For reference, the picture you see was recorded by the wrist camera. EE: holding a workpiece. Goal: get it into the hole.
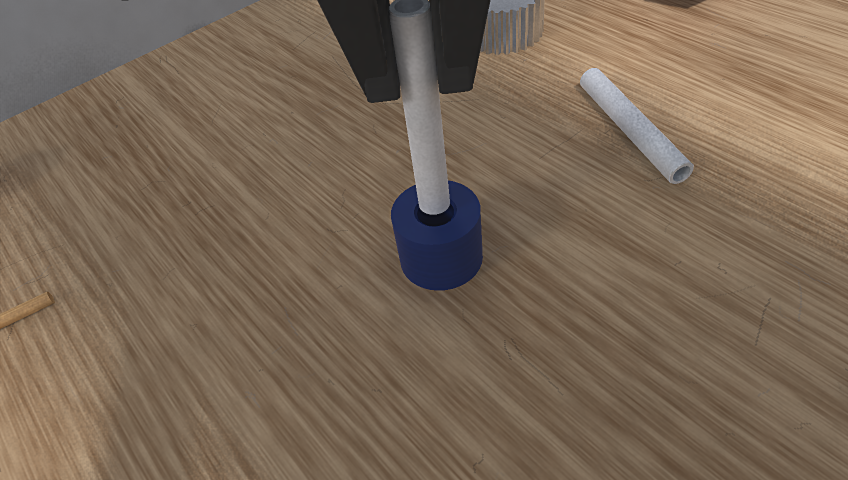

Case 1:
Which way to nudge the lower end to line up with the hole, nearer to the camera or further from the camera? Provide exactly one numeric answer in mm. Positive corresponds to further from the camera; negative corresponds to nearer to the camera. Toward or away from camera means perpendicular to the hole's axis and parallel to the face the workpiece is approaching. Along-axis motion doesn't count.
-0.8
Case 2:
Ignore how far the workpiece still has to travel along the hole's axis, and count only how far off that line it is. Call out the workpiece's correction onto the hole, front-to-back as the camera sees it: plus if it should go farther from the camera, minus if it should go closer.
-0.8 mm
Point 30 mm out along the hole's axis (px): (424, 122)
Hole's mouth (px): (435, 210)
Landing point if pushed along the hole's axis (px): (435, 208)
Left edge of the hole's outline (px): (416, 213)
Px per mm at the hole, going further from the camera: 2.6
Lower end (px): (434, 203)
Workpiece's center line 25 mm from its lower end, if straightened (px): (425, 129)
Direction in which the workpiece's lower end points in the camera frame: [0.10, 0.65, 0.75]
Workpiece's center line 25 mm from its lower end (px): (425, 130)
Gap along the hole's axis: 2.1 mm
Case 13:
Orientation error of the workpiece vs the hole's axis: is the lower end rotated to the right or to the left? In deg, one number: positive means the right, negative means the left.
0.0
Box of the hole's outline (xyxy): [416, 197, 454, 224]
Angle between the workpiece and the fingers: 0.0°
